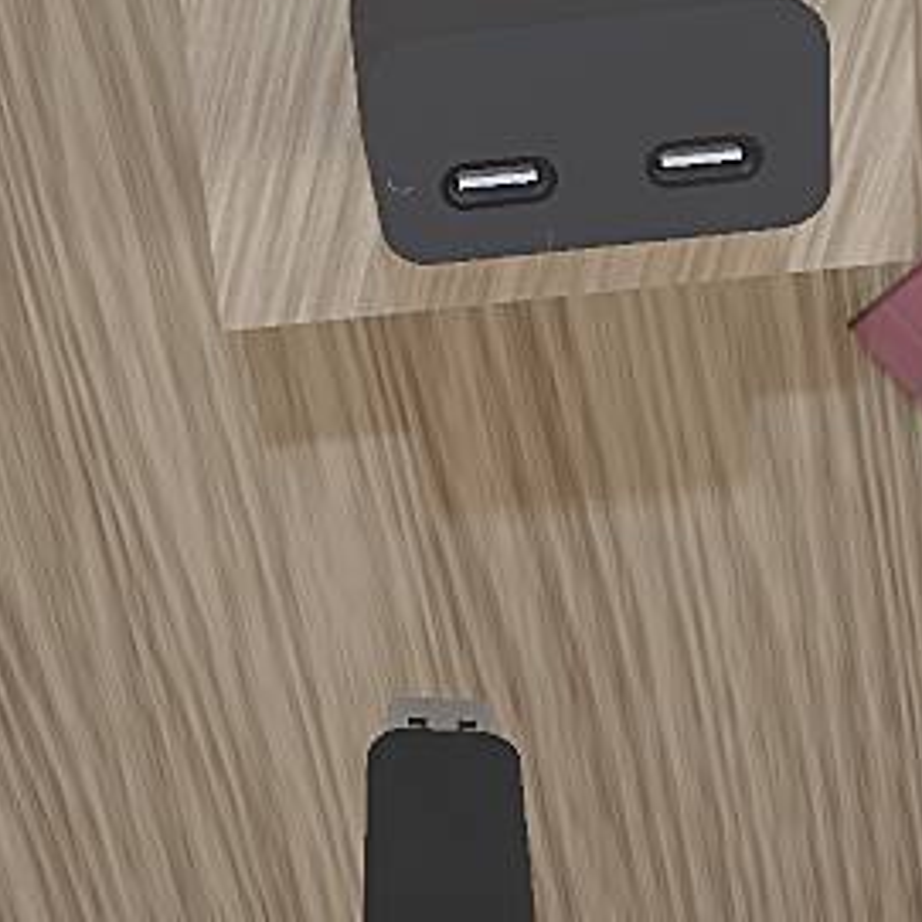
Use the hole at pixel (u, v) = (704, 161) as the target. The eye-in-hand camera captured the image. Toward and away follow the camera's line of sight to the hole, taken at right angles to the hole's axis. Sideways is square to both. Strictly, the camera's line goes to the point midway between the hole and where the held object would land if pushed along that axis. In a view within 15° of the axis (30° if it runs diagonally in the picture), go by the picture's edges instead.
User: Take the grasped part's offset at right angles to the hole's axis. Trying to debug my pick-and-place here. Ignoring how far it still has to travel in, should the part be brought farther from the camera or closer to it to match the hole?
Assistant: Closer
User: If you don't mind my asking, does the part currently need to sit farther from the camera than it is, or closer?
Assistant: closer
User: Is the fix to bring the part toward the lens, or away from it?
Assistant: Toward the lens, 22.3 mm.
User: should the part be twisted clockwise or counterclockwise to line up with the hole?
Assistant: counterclockwise
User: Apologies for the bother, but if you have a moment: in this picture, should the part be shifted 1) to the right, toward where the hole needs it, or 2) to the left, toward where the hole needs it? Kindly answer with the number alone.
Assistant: 1
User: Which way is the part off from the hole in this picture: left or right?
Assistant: left
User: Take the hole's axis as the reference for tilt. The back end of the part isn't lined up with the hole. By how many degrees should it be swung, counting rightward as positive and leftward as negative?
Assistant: +4.8°
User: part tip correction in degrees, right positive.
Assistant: -4.8
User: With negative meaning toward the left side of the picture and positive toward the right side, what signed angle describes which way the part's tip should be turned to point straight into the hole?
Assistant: -4.8°
